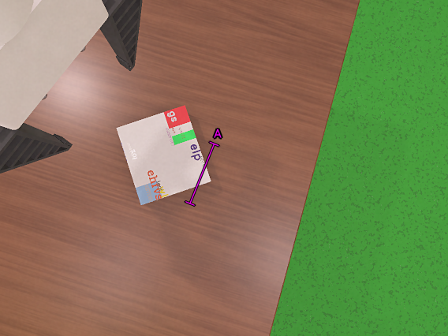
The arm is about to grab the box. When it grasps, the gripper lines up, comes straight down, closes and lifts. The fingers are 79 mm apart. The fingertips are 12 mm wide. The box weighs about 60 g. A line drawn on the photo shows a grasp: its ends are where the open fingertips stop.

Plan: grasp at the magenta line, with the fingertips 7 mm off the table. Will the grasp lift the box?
No
